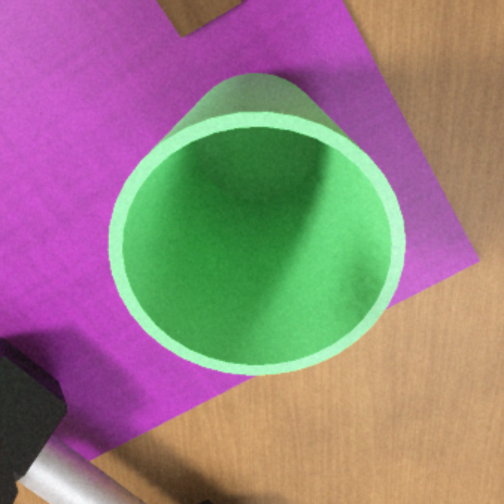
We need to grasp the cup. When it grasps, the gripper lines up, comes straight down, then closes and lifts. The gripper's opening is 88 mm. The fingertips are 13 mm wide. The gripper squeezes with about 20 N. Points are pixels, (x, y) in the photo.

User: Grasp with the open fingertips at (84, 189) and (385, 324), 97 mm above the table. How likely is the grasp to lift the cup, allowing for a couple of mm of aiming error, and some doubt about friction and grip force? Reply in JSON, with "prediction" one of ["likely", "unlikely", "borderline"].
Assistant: {"prediction": "borderline"}
